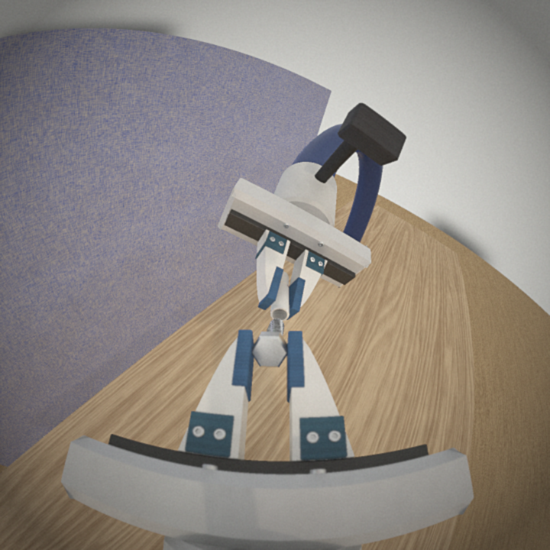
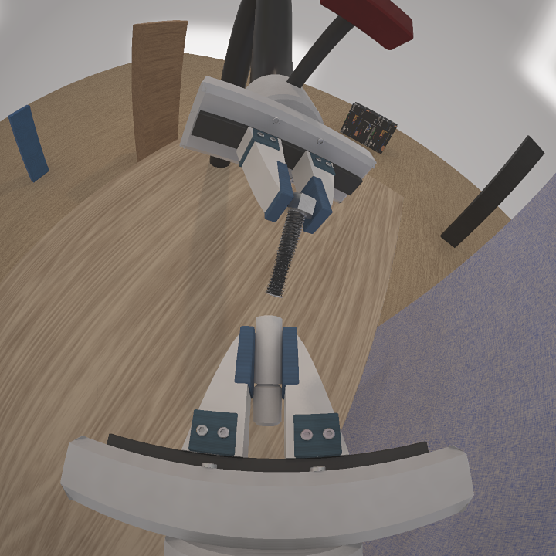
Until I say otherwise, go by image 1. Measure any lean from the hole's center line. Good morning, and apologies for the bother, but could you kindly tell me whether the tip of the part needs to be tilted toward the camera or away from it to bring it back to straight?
Toward
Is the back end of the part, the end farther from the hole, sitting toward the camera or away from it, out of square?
Toward the camera
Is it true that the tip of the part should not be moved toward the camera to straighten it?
No
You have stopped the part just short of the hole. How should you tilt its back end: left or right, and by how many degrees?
Right, 3°
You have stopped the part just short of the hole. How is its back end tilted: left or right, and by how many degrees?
Left, 3°
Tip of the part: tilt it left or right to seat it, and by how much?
Left by 3°
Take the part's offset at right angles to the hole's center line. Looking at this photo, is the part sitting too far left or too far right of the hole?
It's sitting too far left.
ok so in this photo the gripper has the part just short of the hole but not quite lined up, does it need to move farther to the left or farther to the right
farther to the right
